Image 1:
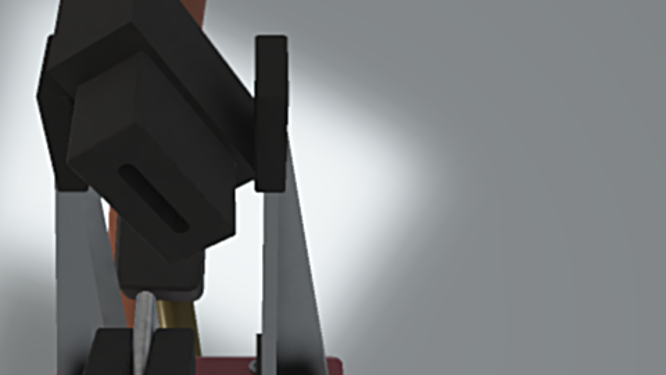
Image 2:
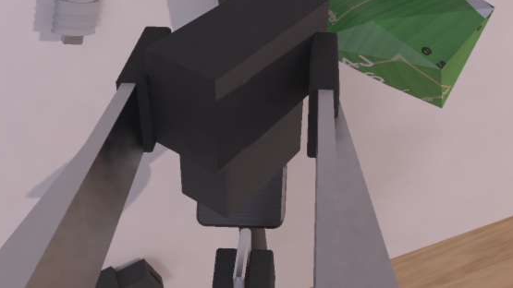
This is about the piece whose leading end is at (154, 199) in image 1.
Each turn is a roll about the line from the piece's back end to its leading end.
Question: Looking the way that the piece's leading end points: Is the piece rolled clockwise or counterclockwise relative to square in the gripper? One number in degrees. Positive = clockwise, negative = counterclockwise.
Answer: 32
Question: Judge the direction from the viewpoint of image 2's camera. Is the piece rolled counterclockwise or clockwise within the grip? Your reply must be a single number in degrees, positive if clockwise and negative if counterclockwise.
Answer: 32
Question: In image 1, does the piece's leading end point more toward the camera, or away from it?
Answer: Toward
